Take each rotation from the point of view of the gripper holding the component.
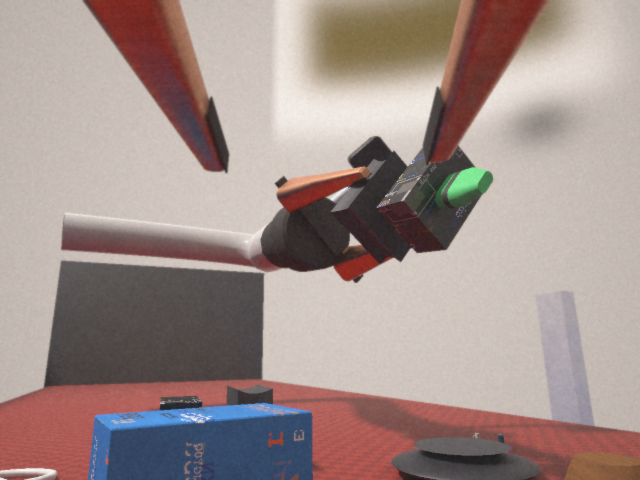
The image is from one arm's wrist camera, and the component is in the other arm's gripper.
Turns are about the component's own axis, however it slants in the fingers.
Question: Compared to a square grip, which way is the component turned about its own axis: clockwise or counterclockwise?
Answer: clockwise
